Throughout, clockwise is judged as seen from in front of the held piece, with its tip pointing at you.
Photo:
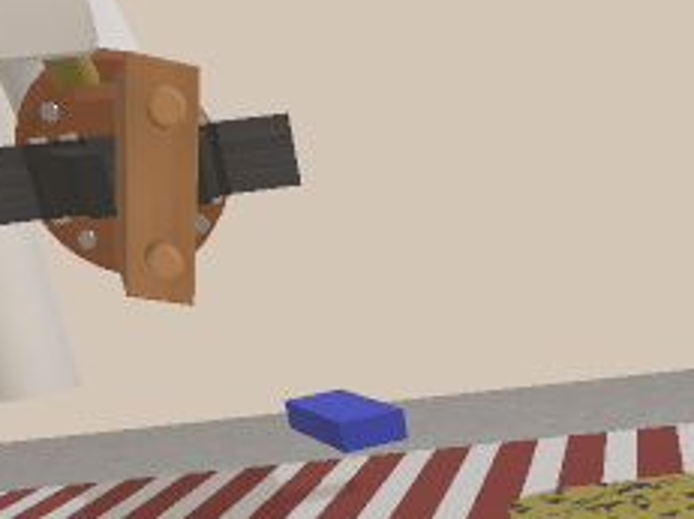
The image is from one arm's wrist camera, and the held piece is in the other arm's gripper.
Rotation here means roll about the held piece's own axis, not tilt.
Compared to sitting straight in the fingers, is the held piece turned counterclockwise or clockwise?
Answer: Clockwise
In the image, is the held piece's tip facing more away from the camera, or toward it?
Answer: Toward
